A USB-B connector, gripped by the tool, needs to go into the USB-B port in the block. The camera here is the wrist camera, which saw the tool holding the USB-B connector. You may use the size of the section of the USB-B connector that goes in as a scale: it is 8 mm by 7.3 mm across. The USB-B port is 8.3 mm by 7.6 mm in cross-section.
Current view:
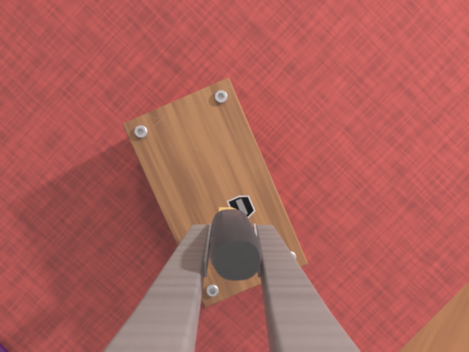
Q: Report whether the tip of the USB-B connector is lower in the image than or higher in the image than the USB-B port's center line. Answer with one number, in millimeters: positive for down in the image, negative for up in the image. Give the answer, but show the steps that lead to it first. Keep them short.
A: Leading end at [229, 218], USB-B port at [241, 207]
Gap along the axis ≈ 11.6 mm
Pushed straight in, it lands at [229, 212]
Its miss has a component of 5.1 px down in the image
Scale that way ≈ 2.61 px/mm
Offset = 5.1 / 2.61 = 2.0 mm
Final answer: 2.0

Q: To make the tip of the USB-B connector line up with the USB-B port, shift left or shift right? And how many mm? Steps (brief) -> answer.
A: Leading end at [229, 218], USB-B port at [241, 207]
Gap along the axis ≈ 11.6 mm
Pushed straight in, it lands at [229, 212]
Its miss has a component of 12.4 px left
Scale that way ≈ 2.63 px/mm
Offset = 12.4 / 2.63 = 4.7 mm
Final answer: right, 4.7 mm

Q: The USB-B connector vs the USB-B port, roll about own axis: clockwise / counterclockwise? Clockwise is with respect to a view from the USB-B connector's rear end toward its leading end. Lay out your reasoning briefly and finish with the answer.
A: Across its leading end, its midline runs from [218, 218] to [239, 218]
Matched to the USB-B port, that would run from [219, 222] to [238, 214]
So it's rolled about 24° clockwise
Final answer: clockwise

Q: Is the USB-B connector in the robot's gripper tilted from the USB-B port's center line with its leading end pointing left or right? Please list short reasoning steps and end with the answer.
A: Leading end at [229, 218]
50 mm back along its center line: [236, 258]
If it were straight, that would be at [228, 263]
The difference has a component of 8.3 px right
At about 4.69 px/mm, that's 8.3 / 4.69 = 1.8 mm
Its rear end leans asin(1.8 / 50) = 2° that way, so its leading end points left
Final answer: left
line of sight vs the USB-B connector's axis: 10 degrees
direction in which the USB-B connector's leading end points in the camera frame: [-0.05, -0.06, 1.00]
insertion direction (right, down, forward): [-0.01, -0.08, 1.00]
